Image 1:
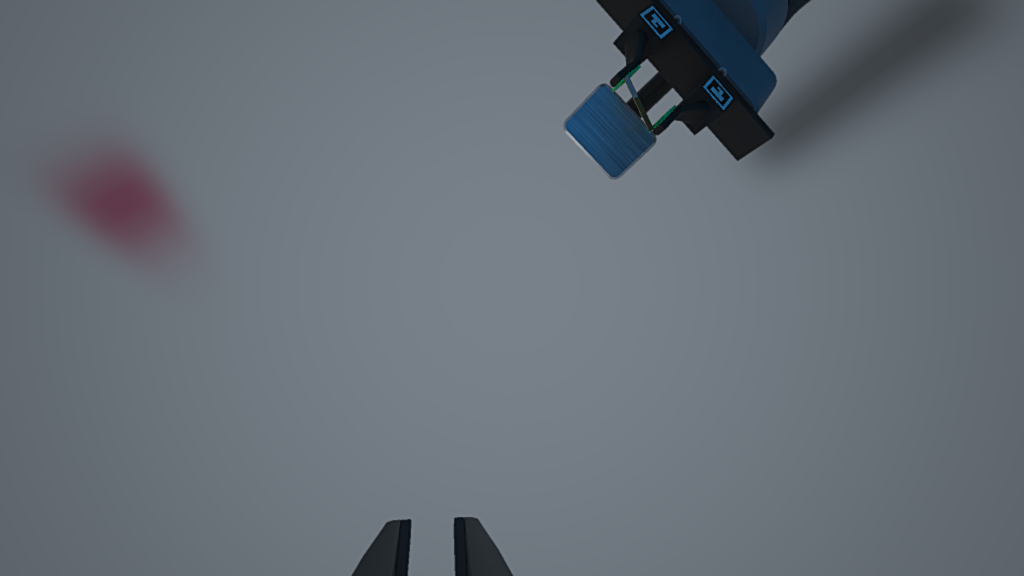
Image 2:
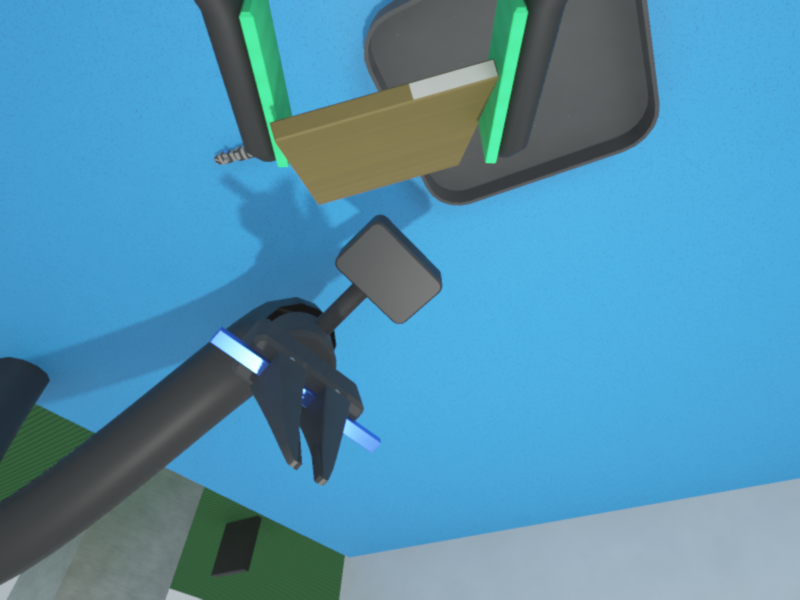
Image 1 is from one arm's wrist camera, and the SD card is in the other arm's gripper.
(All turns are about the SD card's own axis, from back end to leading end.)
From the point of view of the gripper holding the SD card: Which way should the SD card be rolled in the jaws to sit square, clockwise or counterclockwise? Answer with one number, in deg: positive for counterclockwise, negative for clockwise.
-15

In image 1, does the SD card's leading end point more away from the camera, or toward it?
Toward

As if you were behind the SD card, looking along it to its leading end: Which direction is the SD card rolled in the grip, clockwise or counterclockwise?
Counterclockwise

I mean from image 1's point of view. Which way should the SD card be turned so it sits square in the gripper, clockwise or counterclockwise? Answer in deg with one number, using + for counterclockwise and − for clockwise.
15
